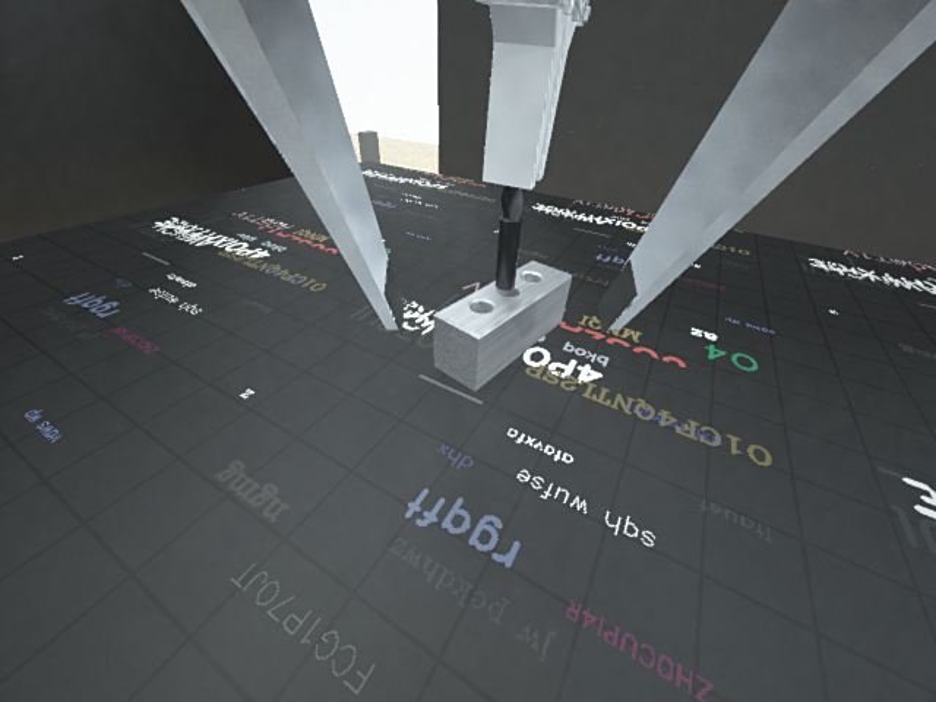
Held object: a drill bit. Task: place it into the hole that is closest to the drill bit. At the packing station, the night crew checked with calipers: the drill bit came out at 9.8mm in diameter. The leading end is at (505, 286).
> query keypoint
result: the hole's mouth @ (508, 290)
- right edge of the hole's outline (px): (519, 291)
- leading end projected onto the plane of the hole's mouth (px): (504, 291)
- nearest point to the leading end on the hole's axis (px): (508, 286)
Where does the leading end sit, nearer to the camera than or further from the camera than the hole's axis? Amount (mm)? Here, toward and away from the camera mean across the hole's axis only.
nearer, 1.4 mm
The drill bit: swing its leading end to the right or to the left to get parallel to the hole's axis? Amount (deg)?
left, 1.5°
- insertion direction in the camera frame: [-0.04, 0.79, 0.61]
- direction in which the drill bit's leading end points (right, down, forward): [-0.02, 0.80, 0.60]
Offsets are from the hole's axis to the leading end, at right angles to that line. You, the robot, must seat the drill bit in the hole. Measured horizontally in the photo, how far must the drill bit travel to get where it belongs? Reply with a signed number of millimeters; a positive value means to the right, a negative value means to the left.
+1.8 mm
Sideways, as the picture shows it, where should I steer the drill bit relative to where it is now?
Further right
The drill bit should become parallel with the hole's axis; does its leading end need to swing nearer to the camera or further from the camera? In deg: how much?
further, 0.6°
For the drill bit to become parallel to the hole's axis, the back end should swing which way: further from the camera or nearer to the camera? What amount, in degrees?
nearer, 0.6°
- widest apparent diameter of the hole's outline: 23 px
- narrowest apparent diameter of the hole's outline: 11 px
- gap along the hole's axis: 2.4 mm
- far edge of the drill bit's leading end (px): (505, 283)
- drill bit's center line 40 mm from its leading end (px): (512, 202)
